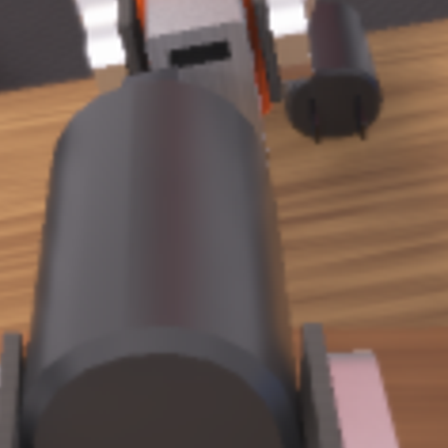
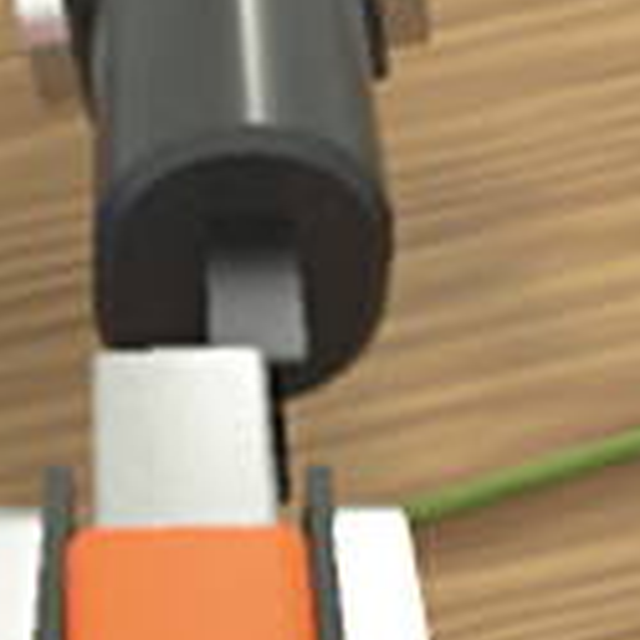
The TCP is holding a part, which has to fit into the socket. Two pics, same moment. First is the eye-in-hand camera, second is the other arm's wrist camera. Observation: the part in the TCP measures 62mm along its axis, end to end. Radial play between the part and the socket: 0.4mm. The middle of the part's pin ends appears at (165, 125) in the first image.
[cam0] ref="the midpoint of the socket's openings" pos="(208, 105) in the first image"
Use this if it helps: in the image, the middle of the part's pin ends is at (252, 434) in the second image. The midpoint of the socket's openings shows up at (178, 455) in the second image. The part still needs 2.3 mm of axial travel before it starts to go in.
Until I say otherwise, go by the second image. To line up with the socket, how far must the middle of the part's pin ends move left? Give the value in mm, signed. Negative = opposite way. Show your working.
Leading end at (252, 434), socket at (178, 455)
Gap along the axis ≈ 2.3 mm
Pushed straight in, it lands at (254, 458)
Its miss has a component of 75.3 px right
Scale that way ≈ 14.69 px/mm
Offset = 75.3 / 14.69 = 5.1 mm
=> 5.1
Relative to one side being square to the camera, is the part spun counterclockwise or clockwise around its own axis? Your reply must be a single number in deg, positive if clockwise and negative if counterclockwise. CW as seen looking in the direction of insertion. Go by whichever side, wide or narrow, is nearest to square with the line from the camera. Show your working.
Across its leading end, its midline runs from (206, 434) to (298, 435)
Square to the camera, that would run from (206, 437) to (298, 431)
So it's rolled about 6° counterclockwise
=> -6
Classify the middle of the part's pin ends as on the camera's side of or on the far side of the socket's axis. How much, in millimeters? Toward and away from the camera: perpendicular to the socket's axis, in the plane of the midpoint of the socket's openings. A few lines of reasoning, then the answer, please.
The second image: leading end at (252, 434), socket at (178, 455)
The first image: leading end at (165, 125), socket at (208, 105)
Let g be the gap along the axis, d the offset away from the second image's camera, and s the offset to the right in the second image
s ≈ 5.1 mm
In the second image it looks 1.2 mm out along the axis: 0.71 g - 0.71 d + 0.02 s = 1.2
In the first image it looks 1.9 mm out along the axis: 0.43 g + 0.9 d + 0.05 s = 1.9
Solving: g = 2.3 mm, d = 0.7 mm
=> 0.7 mm to the far side
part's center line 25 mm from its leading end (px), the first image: (165, 239)
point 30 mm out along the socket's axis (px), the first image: (218, 239)
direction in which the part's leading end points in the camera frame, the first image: [0.01, -0.55, 0.83]
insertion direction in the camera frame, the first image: [0.01, -0.55, 0.84]
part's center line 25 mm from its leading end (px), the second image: (237, 210)
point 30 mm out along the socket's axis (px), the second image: (166, 185)
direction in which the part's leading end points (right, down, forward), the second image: [0.02, 0.69, -0.72]
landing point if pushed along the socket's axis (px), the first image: (164, 116)
